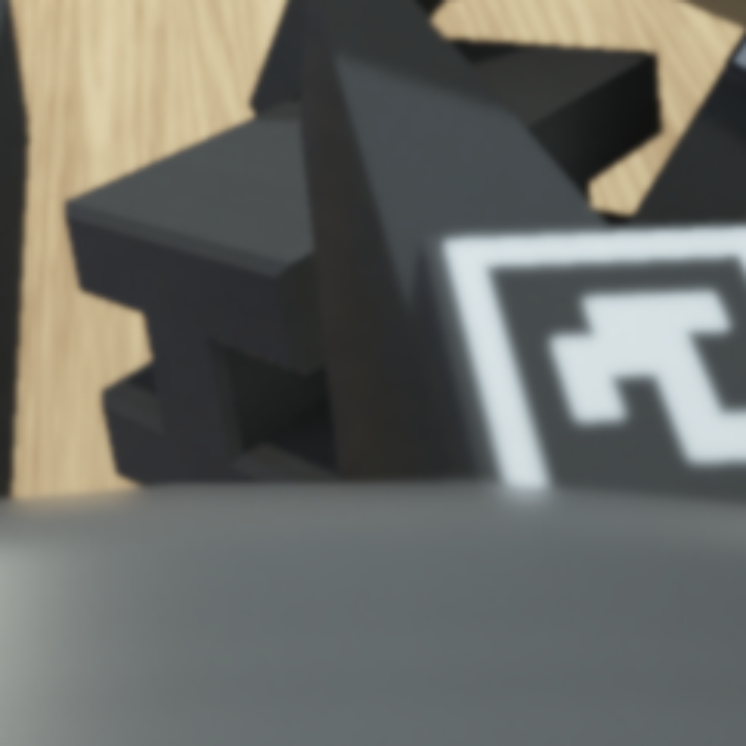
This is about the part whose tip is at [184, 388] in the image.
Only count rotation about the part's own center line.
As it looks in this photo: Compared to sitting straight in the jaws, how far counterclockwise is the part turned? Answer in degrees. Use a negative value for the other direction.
+27
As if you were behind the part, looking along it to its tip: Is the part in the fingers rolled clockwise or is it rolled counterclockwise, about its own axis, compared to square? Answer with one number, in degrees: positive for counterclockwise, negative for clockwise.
-27
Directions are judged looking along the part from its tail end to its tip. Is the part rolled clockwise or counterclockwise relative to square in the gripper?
clockwise
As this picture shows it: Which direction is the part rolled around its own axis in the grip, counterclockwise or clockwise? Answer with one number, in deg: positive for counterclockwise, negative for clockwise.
+27
